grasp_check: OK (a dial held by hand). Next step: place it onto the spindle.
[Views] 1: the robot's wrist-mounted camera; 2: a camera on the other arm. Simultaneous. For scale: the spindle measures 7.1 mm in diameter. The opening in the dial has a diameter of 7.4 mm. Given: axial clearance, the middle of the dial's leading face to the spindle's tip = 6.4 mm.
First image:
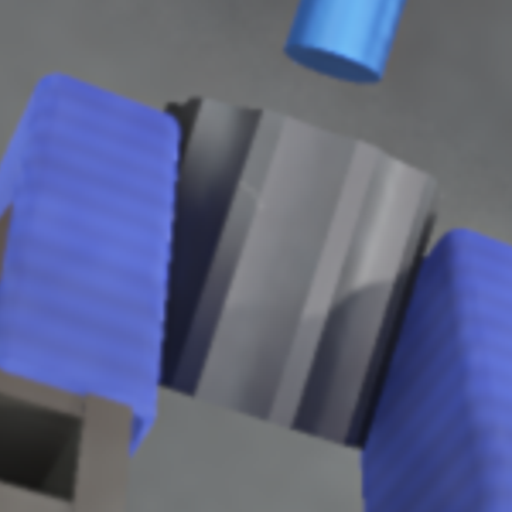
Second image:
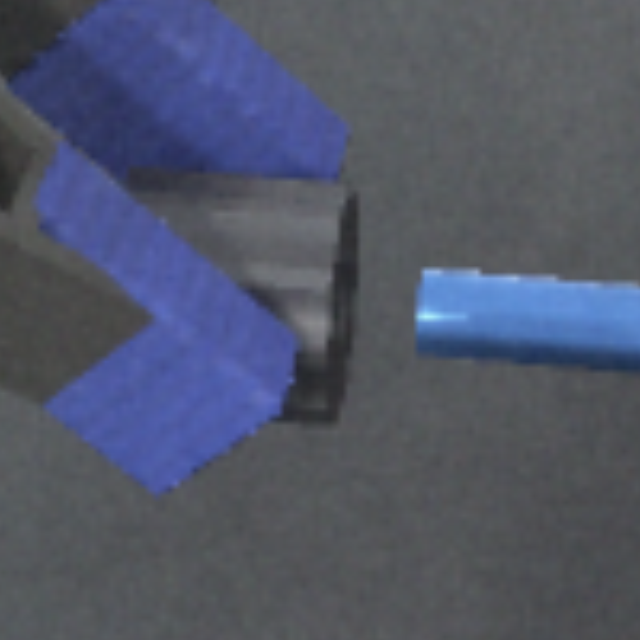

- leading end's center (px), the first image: [304, 151]
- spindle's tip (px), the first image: [332, 64]
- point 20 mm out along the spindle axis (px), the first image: [244, 337]
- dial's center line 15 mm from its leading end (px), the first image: [237, 357]
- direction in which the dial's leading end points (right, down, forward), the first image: [0.31, -0.94, 0.13]
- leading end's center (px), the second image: [343, 305]
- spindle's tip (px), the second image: [421, 312]
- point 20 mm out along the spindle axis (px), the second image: [180, 292]
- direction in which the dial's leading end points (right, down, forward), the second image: [1.00, 0.08, -0.05]
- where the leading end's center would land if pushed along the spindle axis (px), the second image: [421, 311]
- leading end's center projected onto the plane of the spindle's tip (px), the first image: [332, 64]
